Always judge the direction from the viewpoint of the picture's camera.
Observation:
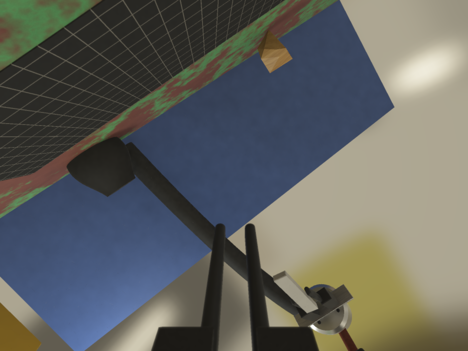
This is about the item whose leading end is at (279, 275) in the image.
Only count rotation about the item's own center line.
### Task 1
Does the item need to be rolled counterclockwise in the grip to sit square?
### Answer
Yes
